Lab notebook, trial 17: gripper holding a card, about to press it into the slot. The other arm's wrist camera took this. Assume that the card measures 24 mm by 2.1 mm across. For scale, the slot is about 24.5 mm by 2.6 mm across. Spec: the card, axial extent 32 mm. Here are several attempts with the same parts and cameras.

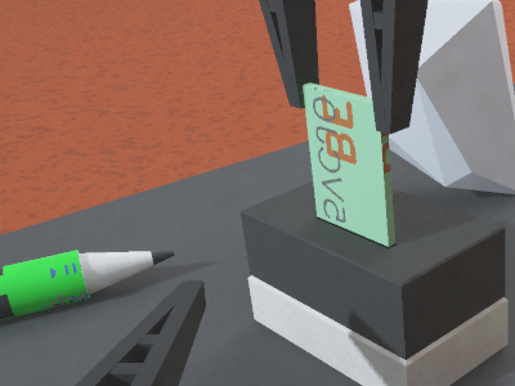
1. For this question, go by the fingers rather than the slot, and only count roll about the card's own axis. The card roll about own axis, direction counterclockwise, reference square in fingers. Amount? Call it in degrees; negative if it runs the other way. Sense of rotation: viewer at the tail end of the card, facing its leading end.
0

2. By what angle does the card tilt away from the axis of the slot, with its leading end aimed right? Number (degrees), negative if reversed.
0

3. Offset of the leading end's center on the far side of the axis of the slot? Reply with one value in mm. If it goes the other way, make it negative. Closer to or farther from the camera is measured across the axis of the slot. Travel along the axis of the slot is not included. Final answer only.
0

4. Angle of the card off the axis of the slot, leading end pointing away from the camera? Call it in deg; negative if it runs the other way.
0

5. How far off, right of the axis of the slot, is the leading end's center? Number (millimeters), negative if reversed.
0
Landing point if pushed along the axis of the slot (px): (354, 230)
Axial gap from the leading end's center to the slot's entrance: 0 mm

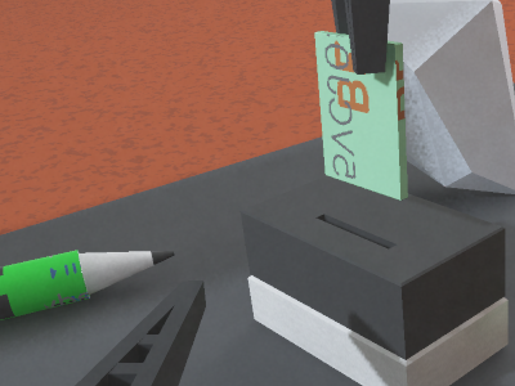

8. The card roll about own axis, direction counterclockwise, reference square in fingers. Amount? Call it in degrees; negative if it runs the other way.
31

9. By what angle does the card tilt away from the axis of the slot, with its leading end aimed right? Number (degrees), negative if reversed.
-1

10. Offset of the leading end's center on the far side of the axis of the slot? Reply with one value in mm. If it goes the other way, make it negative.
-3

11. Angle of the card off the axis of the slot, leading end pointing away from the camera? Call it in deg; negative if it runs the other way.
-3

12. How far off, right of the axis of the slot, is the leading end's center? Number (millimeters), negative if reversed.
3
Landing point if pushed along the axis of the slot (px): (368, 234)
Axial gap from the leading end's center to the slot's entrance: 12 mm
